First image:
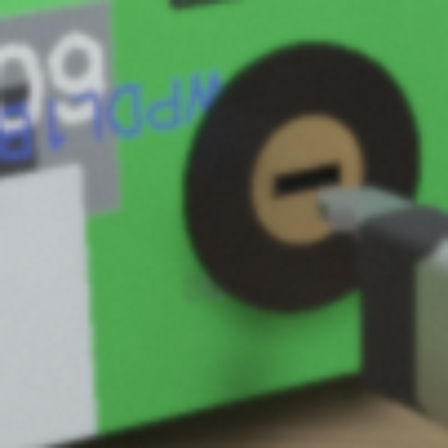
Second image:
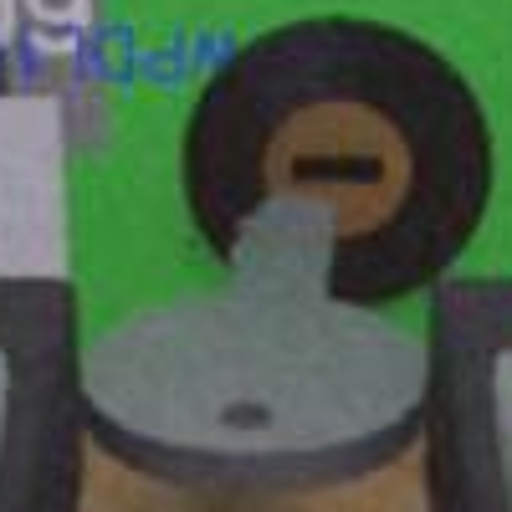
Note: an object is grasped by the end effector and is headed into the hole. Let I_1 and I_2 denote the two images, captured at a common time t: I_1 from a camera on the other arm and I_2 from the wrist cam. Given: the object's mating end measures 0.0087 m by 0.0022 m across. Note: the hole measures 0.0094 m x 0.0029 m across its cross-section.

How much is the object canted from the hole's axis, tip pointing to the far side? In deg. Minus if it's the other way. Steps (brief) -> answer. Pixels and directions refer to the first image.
Tip at (326, 200)
10 mm back along its center line: (374, 218)
If it were straight, that would be at (377, 220)
The difference has a component of 3.8 px to the near side
At about 7.44 px/mm, that's 3.8 / 7.44 = 0.5 mm
Its rear end leans asin(0.5 / 10) = 3° that way, so its tip points to the far side
Answer: 3
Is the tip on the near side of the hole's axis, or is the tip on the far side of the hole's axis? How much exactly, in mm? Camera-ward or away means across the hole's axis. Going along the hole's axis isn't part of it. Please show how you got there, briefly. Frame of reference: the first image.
The first image: tip at (326, 200), hole at (307, 179)
The second image: tip at (290, 203), hole at (336, 169)
Let g be the gap along the axis, d the offset away from the first image's camera, and s the offset downward in the first image
s ≈ 1.4 mm
In the first image it looks 2.8 mm out along the axis: 0.58 g + 0.81 d = 2.8
In the second image it looks -4.4 mm across the axis (right is positive): 0.88 d - 0.47 s = -4.4
Solving: g = 10.8 mm, d = -4.3 mm
Answer: 4.3 mm to the near side
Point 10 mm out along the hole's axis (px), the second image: (336, 209)
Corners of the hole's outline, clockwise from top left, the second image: (290, 155), (383, 157), (382, 183), (290, 181)
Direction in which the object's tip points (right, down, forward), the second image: [0.08, -0.31, 0.95]
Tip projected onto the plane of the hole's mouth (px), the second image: (293, 161)
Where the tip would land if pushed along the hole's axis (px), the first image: (275, 179)
